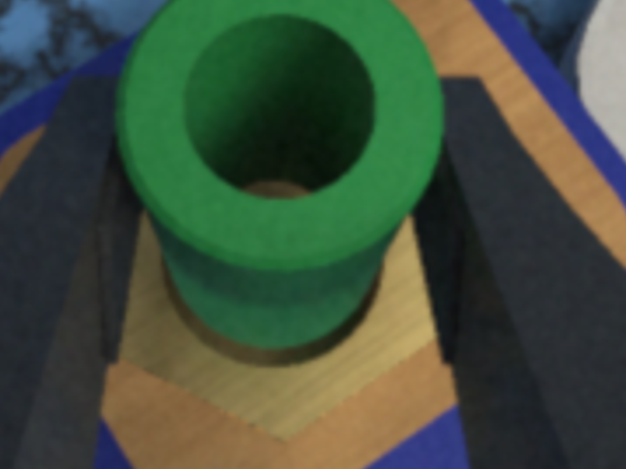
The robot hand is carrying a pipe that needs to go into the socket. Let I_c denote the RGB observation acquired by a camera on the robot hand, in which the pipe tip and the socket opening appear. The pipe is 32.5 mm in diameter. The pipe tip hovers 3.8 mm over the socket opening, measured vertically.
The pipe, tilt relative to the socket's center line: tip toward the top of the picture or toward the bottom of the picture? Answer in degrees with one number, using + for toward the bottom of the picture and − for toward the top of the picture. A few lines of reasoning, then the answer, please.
Tip at [272, 241]
50 mm back along its center line: [276, 161]
If it were straight, that would be at [277, 162]
The difference has a component of 0.8 px toward the top of the picture
At about 8.36 px/mm, that's 0.8 / 8.36 = 0.1 mm
Its back end leans asin(0.1 / 50) = 0° that way
So: 0
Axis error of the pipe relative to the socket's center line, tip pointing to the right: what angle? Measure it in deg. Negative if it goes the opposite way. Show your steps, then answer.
Tip at [272, 241]
50 mm back along its center line: [276, 161]
If it were straight, that would be at [277, 162]
The difference has a component of 0.4 px to the left
At about 8.6 px/mm, that's 0.4 / 8.6 = 0.0 mm
Its back end leans asin(0.0 / 50) = 0° that way
So: 0
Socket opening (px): [272, 253]
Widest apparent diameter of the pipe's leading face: 209 px
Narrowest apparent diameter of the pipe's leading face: 206 px
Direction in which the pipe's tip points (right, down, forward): [0.00, 0.30, 0.95]
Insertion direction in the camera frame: [0.00, 0.30, 0.95]
